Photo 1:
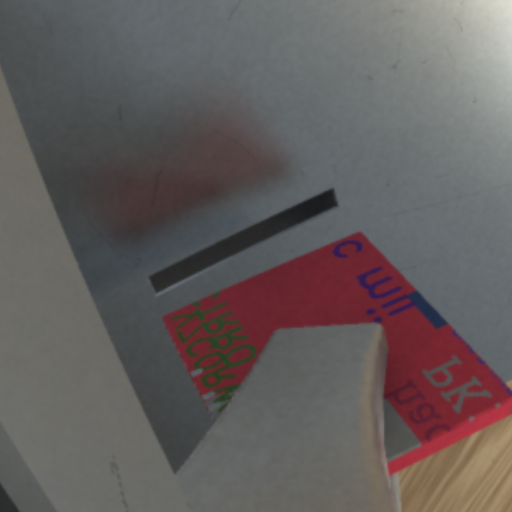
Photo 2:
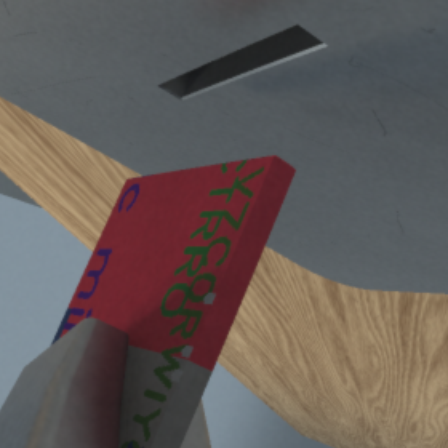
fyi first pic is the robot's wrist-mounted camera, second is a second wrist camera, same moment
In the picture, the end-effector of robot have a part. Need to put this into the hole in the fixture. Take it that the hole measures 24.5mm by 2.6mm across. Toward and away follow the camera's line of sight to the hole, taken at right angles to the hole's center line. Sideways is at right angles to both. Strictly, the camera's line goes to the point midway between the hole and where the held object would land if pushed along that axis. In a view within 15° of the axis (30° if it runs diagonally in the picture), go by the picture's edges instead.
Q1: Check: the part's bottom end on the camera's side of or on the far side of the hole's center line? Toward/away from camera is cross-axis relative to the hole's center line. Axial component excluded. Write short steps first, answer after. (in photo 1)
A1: Photo 1: leading end at (264, 278), hole at (244, 240)
Photo 2: leading end at (200, 173), hole at (230, 67)
Let g be the gap along the axis, d the offset away from photo 1's camera, and s the offset to the right in photo 1
s ≈ -0.8 mm
In photo 1 it looks 4.7 mm out along the axis: 0.55 g + 0.83 d + 0.01 s = 4.7
In photo 2 it looks 8.9 mm out along the axis: 0.91 g - 0.05 d + 0.41 s = 8.9
Solving: g = 10.1 mm, d = -1.0 mm
Final answer: Camera's side
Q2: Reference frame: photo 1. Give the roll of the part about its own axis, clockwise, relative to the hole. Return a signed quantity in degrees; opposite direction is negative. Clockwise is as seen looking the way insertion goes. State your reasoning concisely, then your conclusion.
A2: Across its leading end, its midline runs from (164, 323) to (361, 237)
Matched to the hole, that would run from (166, 327) to (360, 233)
So it's rolled about 3° clockwise
Final answer: 3
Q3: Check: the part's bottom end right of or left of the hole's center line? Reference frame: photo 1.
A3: Left
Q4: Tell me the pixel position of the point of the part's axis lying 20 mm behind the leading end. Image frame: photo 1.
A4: (339, 383)
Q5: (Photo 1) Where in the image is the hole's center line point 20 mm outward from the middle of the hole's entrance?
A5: (310, 326)
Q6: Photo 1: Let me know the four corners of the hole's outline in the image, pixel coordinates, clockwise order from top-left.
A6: (148, 278), (332, 189), (337, 206), (156, 294)
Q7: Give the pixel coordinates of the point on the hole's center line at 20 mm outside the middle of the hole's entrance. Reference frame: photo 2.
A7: (137, 276)
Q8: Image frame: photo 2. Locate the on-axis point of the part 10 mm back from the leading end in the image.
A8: (151, 282)
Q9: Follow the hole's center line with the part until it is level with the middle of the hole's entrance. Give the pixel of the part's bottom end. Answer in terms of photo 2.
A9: (244, 70)
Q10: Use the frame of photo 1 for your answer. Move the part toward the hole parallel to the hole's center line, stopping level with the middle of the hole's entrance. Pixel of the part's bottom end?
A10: (234, 238)
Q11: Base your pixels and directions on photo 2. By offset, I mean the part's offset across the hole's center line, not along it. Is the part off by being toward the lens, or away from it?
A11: Toward the lens, 0.7 mm.
